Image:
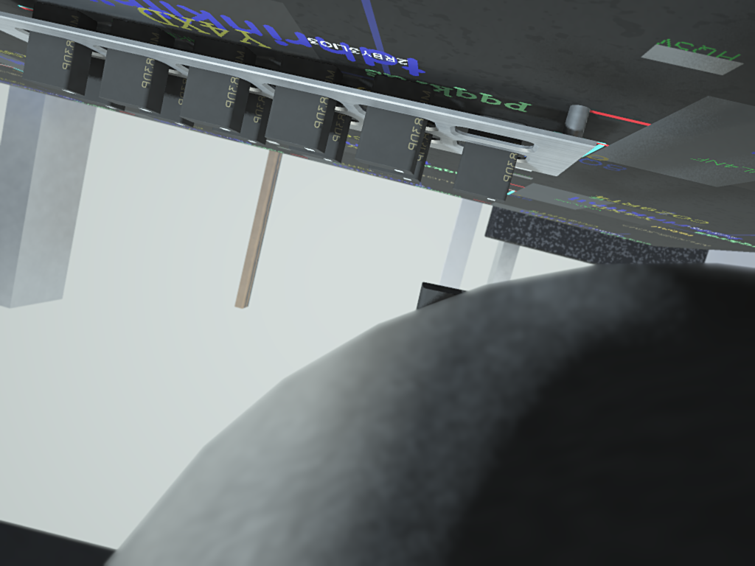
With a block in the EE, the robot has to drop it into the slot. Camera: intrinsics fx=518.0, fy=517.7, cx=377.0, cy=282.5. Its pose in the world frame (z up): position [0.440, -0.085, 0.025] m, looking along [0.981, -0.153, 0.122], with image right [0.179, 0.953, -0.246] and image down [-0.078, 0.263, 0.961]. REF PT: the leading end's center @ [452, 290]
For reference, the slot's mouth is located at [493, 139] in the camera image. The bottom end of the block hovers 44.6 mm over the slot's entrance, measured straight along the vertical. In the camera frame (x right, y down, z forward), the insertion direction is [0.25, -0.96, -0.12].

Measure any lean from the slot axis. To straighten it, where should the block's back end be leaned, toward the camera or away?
It should be leaned toward the camera.
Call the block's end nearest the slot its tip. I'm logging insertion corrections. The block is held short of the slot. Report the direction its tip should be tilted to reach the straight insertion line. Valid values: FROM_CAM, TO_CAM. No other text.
FROM_CAM
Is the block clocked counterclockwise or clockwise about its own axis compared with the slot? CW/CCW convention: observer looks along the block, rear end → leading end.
clockwise
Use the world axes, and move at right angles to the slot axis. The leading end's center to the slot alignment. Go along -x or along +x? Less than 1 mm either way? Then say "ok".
+x
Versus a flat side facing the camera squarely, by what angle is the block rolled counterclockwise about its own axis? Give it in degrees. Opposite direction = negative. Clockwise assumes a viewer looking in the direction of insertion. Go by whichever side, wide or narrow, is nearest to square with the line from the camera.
-8
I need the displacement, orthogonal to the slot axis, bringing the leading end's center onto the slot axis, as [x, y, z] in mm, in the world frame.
[4.8, -0.2, 0.0]
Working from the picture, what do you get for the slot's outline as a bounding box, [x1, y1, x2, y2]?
[453, 127, 534, 151]
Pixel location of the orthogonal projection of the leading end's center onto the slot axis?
[452, 288]
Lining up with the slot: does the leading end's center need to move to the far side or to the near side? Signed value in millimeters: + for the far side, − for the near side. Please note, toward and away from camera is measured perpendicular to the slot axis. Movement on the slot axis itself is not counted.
4.8
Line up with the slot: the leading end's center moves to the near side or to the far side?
far side
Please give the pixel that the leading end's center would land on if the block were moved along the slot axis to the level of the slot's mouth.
[494, 136]
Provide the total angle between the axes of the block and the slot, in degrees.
6
